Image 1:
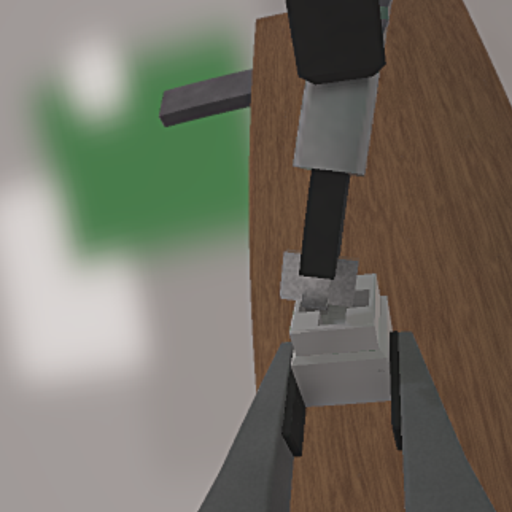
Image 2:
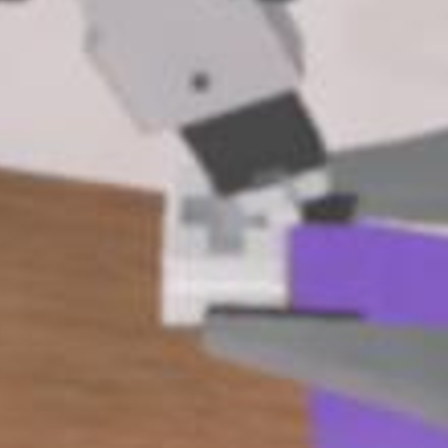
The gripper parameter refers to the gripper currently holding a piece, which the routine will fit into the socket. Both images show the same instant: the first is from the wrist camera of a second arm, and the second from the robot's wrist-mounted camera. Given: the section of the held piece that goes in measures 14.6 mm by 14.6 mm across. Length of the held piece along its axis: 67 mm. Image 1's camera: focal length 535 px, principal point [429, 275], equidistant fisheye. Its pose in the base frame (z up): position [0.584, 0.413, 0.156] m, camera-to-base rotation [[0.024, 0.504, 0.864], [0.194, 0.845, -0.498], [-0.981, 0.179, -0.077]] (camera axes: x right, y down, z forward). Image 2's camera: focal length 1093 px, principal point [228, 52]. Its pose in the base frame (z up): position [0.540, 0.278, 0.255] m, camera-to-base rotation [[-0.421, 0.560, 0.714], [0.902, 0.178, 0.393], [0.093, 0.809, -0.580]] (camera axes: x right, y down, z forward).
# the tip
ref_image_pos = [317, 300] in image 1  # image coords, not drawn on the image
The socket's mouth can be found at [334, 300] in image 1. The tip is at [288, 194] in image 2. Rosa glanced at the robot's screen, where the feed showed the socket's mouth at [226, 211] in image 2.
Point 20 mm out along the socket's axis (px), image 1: [316, 223]
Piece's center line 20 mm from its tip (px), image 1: [328, 199]
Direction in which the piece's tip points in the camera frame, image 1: [-0.14, 0.98, 0.15]
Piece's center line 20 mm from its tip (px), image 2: [237, 110]
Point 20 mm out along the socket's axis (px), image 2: [229, 149]
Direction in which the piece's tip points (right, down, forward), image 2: [0.42, 0.72, 0.55]
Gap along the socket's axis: 8 mm
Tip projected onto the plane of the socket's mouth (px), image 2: [285, 218]
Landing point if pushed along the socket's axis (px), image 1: [325, 331]
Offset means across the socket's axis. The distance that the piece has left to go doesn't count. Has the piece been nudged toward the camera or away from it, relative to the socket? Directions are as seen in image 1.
Toward it
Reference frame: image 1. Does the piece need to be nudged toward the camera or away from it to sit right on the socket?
Away from it
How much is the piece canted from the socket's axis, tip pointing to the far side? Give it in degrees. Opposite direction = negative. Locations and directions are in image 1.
-24
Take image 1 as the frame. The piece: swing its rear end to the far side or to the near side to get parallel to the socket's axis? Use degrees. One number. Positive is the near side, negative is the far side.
24
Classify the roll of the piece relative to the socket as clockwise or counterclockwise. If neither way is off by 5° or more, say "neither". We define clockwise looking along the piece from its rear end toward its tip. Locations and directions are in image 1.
neither
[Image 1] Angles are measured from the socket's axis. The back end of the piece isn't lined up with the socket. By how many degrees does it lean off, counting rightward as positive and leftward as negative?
+20°
